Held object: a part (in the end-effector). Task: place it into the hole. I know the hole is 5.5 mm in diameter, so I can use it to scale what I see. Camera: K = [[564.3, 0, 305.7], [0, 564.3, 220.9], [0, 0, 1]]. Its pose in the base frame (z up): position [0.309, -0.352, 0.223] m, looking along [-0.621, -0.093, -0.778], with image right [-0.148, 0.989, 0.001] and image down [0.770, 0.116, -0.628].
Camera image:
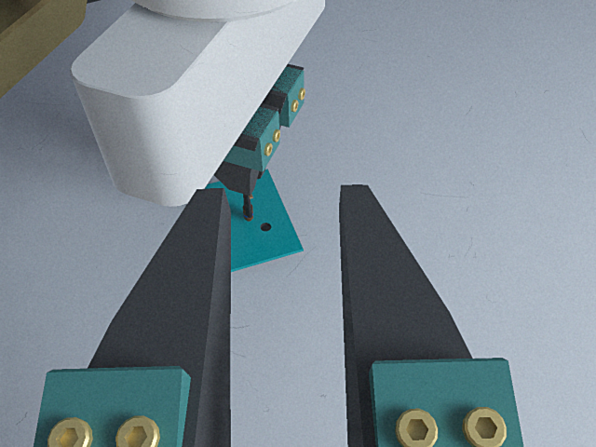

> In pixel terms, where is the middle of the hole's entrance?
(265,227)

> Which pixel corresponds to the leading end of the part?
(248,218)

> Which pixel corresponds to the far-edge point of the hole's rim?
(265,222)

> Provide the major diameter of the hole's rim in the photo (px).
11 px

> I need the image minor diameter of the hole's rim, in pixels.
9 px

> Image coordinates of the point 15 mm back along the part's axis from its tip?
(246,198)

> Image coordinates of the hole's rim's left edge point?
(260,227)

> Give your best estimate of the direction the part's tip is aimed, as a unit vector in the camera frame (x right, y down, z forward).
[-0.02, 0.64, 0.77]

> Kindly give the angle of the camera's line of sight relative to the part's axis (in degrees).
40°

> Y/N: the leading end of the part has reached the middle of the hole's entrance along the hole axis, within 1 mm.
yes

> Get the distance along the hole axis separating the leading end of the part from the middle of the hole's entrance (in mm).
0 mm

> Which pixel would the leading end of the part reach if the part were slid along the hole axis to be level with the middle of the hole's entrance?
(248,219)

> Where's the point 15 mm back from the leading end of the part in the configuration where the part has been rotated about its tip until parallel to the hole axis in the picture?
(246,199)

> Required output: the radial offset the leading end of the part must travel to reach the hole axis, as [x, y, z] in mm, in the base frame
[3.6, 9.2, 0.0]

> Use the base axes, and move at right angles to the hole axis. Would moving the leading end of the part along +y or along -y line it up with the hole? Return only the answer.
+y

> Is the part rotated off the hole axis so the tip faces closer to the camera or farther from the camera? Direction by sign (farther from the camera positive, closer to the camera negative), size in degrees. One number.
-1

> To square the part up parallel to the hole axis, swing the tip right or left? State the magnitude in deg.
right, 1°

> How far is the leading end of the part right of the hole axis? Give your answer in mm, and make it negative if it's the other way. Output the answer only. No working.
-8

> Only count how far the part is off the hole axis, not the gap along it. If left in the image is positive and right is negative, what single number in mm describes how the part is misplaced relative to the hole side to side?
+8 mm

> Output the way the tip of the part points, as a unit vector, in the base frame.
[0.02, -0.01, -1.00]

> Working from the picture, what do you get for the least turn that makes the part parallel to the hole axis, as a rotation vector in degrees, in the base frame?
[1, 1, 0]

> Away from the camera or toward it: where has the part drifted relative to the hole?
Away from it

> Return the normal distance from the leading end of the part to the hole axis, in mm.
10 mm
